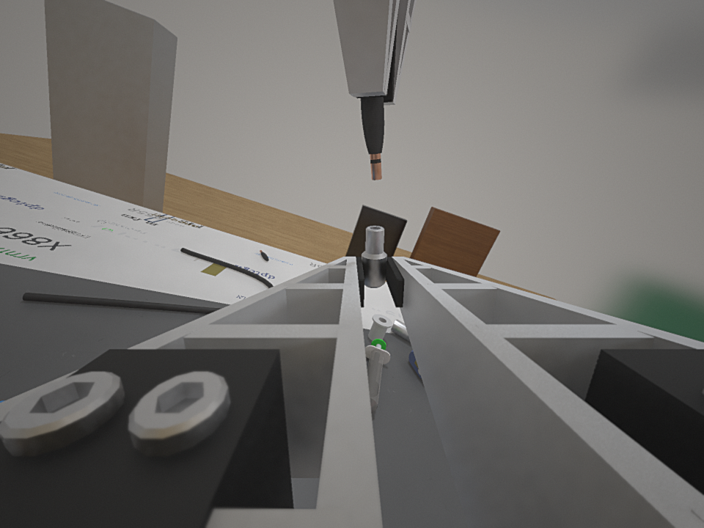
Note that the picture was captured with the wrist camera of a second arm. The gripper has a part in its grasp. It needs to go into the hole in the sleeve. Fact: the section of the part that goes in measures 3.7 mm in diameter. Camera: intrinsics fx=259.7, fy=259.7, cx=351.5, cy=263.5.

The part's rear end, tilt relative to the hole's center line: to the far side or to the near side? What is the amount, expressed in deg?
near side, 5°
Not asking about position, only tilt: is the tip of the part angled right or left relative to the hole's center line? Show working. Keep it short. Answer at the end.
Tip at (376, 179)
20 mm back along its center line: (372, 114)
If it were straight, that would be at (379, 114)
The difference has a component of 6.2 px left
At about 3.12 px/mm, that's 6.2 / 3.12 = 2.0 mm
Its rear end leans asin(2.0 / 20) = 6° that way, so its tip points right
=> right
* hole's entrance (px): (375, 228)
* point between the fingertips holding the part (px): (374, 99)
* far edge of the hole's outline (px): (375, 226)
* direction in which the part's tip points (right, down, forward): [0.11, 0.88, 0.46]
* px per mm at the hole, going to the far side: 0.7
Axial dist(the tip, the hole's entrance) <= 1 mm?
no
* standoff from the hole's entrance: 17.7 mm
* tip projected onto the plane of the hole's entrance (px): (375, 227)
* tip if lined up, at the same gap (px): (376, 179)
